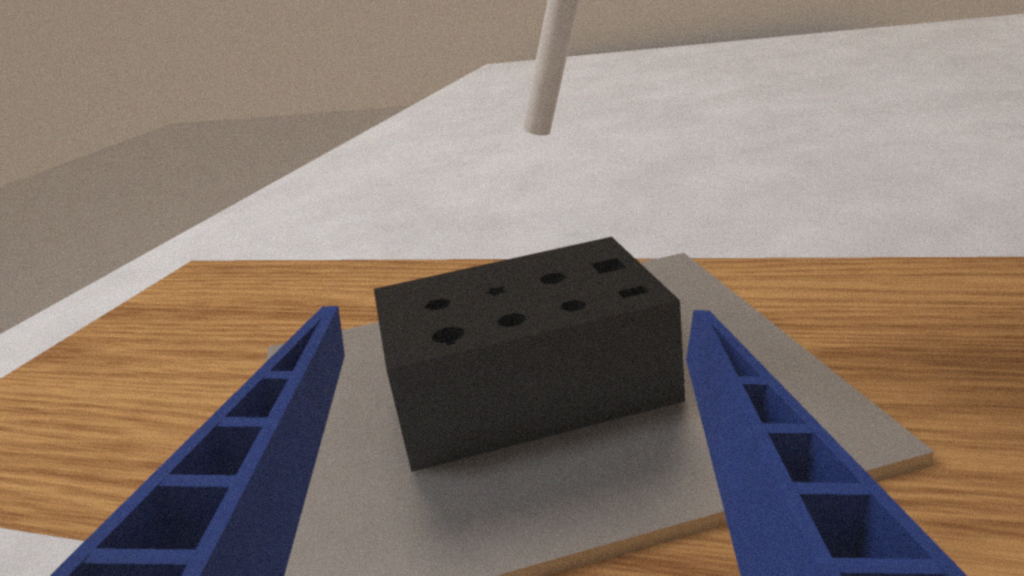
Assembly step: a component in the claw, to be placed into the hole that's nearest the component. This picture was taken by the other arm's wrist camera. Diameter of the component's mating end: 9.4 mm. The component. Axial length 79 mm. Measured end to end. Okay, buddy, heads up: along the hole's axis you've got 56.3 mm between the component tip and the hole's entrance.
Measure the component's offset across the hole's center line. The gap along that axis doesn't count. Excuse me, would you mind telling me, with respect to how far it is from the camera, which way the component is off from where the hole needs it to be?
Too near the camera
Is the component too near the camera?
Yes
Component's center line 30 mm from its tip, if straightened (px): (524, 36)
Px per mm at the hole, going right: 2.7
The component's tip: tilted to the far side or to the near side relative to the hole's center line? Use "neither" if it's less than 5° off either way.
Far side
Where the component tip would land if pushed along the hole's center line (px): (555, 282)
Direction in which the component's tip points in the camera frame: [-0.18, 0.84, 0.52]
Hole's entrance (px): (552, 278)
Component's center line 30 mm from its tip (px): (555, 39)
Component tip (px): (536, 130)
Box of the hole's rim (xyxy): [539, 272, 565, 283]
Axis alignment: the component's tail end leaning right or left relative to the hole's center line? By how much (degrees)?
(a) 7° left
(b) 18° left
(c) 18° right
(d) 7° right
c
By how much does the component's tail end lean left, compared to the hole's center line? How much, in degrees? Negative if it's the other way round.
-18
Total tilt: 20°
